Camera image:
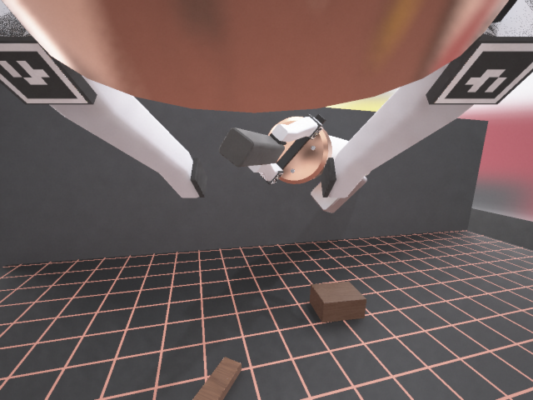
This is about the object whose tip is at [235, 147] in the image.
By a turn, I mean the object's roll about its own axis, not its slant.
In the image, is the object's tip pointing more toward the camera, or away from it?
Toward
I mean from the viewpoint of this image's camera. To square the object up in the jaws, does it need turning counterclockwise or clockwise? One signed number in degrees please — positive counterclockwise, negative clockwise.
-6
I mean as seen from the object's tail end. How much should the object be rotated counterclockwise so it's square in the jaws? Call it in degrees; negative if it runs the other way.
6
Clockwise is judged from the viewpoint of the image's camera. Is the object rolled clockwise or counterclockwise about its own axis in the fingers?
Counterclockwise
